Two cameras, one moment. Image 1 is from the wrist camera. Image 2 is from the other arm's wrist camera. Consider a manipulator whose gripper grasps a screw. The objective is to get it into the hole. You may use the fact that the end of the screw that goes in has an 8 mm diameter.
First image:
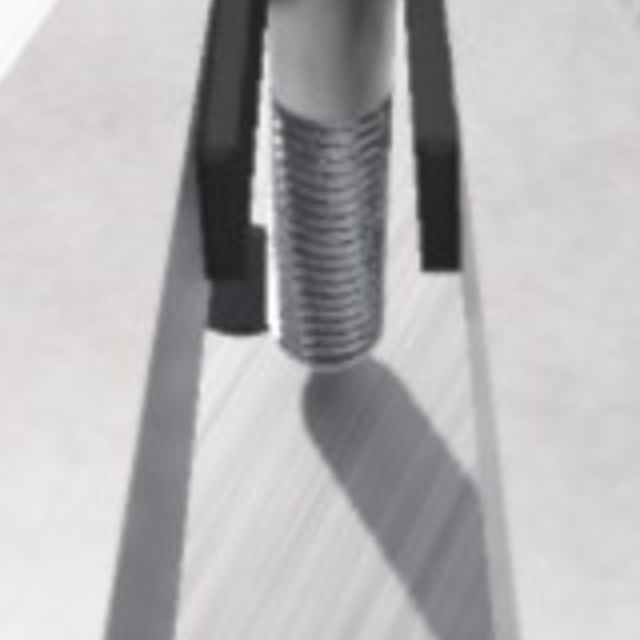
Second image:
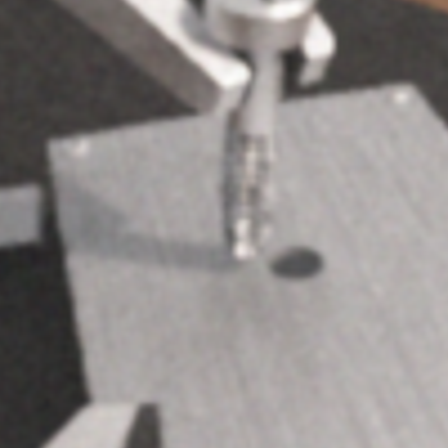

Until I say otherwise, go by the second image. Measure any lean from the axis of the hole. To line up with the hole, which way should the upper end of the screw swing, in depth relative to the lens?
Away from the lens
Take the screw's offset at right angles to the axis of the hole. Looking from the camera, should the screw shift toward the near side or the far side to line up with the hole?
Near side
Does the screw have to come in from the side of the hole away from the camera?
Yes
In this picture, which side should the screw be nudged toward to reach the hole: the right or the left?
It should be nudged toward the right.
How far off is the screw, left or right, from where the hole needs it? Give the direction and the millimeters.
8.6 mm left
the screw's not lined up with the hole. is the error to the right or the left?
to the left
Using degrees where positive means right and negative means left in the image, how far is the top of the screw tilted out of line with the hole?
7°
